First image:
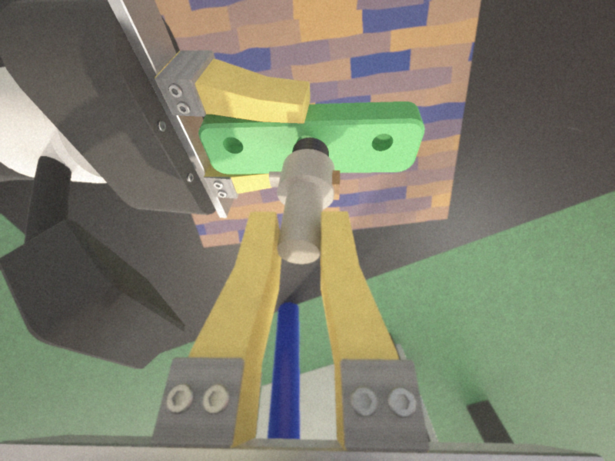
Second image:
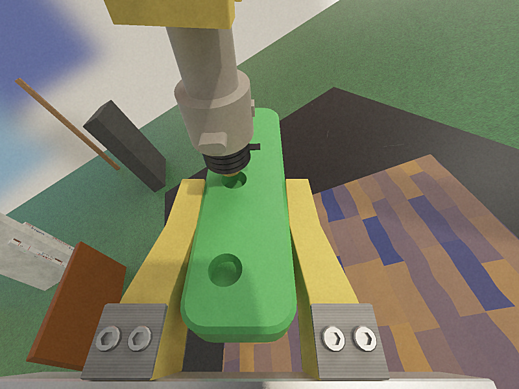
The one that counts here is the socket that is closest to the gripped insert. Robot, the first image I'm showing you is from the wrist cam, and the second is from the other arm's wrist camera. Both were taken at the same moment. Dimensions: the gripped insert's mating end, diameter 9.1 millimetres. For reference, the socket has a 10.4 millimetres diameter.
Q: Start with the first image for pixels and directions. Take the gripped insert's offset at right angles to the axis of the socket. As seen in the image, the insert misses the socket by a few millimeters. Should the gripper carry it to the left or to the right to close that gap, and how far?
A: To the left, 3 mm
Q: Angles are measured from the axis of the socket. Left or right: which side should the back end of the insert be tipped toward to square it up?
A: Right
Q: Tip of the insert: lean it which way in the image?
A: Left
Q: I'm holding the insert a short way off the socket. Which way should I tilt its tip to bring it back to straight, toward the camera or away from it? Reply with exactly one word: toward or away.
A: toward
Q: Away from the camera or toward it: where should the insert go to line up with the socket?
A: Away from it
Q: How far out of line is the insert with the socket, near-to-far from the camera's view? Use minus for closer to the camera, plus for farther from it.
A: -2 mm
